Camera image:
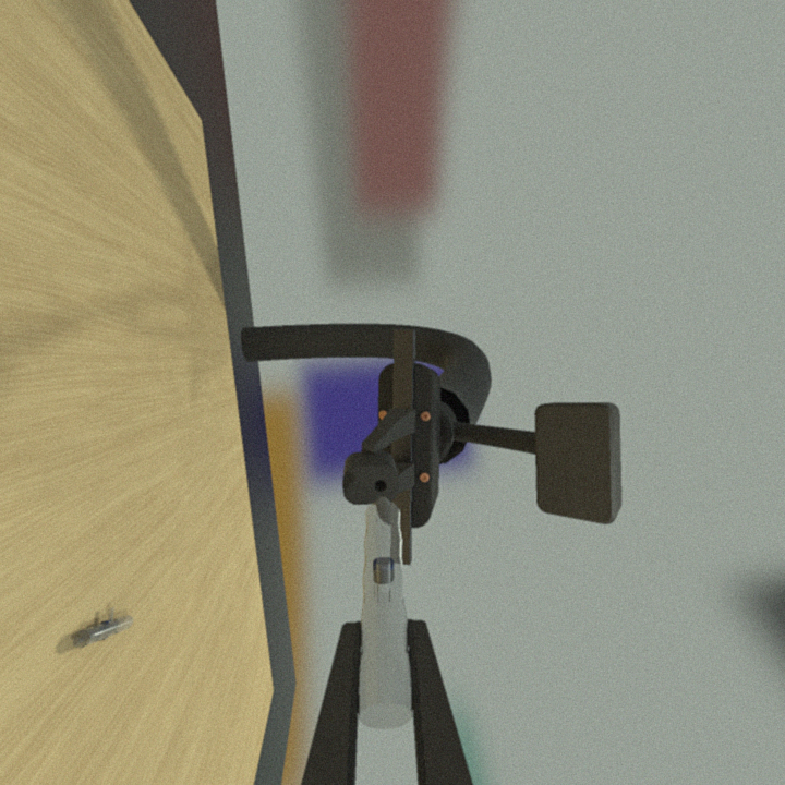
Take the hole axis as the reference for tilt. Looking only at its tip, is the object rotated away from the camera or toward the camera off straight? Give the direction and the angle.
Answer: Toward the camera, 17°

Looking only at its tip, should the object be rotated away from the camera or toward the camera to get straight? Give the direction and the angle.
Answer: Away from the camera, 17°

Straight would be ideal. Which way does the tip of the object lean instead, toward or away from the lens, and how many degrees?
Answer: Toward the lens, 17°

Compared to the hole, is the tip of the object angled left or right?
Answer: Right.

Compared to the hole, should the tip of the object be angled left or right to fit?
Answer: Left.
